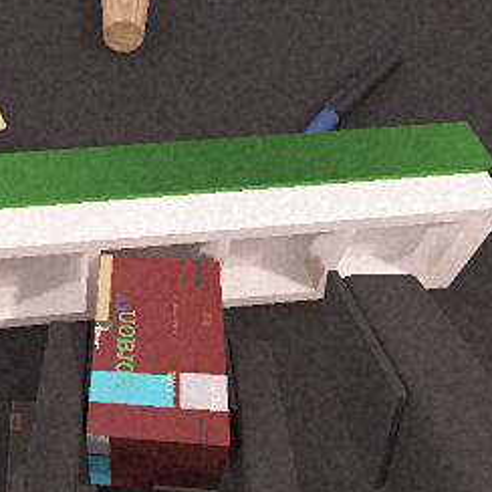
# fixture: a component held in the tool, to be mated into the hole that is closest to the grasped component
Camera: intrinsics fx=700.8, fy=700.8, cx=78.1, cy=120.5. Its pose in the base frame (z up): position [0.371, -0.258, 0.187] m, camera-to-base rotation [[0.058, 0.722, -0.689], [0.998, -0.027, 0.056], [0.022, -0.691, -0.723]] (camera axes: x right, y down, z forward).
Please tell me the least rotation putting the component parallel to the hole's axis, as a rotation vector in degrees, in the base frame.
[0, 1, 12]
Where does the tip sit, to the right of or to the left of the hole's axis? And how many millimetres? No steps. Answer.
Right, 0.4 mm
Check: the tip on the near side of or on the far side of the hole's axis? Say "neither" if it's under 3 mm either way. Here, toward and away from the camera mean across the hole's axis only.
neither
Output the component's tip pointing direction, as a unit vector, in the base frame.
[-0.99, 0.15, -0.02]
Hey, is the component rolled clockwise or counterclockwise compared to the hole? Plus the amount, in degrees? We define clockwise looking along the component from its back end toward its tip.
Counterclockwise, 4 degrees
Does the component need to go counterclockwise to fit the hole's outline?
No
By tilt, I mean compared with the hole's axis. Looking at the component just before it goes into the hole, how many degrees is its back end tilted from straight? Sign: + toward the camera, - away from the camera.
+4°
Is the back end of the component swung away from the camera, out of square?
No
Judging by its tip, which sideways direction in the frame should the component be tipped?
Left
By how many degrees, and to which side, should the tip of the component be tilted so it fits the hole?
11° to the left
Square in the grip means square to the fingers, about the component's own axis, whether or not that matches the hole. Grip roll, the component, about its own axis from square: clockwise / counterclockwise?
Counterclockwise
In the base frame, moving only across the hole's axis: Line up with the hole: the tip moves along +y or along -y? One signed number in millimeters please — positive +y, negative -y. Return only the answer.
-0.3
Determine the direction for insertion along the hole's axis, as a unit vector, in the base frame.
[-1.00, -0.05, 0.00]
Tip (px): (158, 289)
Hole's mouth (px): (154, 277)
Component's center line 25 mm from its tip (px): (157, 362)
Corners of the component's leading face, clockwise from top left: (101, 254), (219, 260), (209, 321), (103, 314)
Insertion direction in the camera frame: [-0.11, -0.72, 0.69]
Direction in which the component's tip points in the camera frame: [0.09, -0.70, 0.70]
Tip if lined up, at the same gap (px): (157, 289)
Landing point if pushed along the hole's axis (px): (155, 276)
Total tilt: 12 degrees
